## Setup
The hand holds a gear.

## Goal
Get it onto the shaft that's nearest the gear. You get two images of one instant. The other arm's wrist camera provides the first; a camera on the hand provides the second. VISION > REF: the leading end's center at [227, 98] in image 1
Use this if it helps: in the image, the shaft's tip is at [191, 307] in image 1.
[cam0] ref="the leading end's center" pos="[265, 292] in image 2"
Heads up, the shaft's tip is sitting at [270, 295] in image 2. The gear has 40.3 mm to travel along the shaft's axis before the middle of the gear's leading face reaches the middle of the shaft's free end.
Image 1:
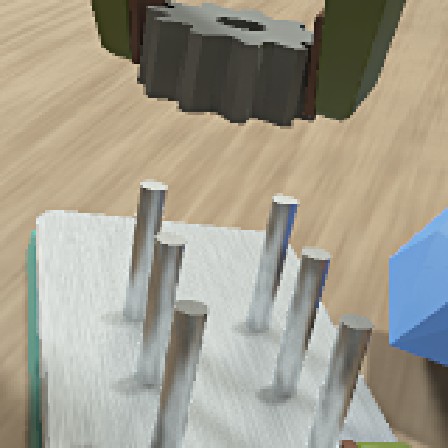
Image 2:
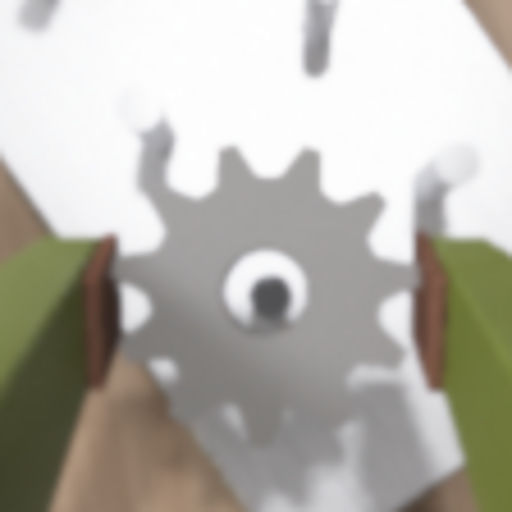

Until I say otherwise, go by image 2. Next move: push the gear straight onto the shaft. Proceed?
Yes. It's lined up and straight, so guide it straight on.
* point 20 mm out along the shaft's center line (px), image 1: [209, 210]
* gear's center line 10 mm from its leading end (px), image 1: [238, 38]
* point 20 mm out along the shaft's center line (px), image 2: [270, 296]
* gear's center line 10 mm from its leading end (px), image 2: [265, 292]
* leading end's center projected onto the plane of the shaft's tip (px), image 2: [267, 291]
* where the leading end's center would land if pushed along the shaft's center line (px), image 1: [190, 305]
